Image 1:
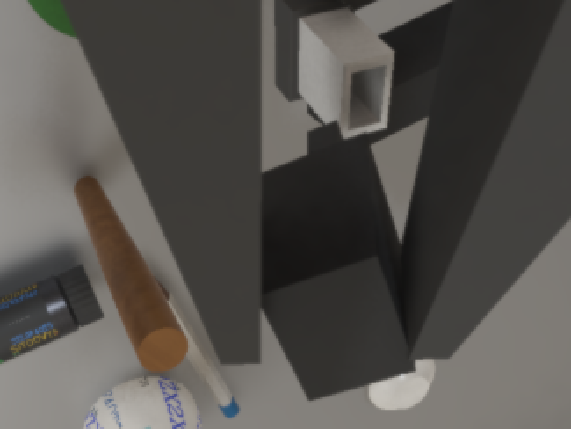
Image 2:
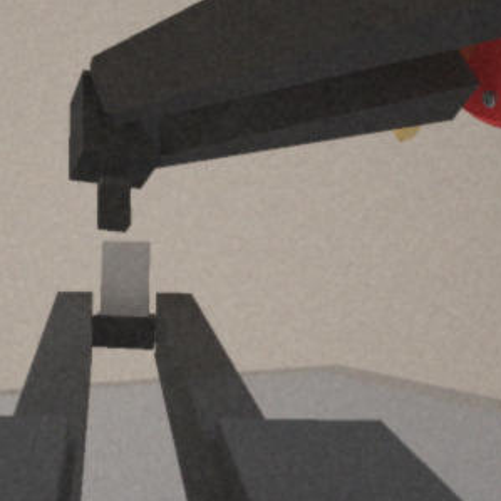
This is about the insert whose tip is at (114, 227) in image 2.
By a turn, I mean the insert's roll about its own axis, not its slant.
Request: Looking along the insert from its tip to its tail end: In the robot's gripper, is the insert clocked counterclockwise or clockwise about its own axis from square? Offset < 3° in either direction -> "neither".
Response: Clockwise
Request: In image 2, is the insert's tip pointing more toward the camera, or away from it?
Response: Toward
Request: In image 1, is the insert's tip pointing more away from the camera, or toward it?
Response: Away
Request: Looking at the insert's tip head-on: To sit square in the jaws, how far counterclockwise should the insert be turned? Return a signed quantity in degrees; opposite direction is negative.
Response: +22
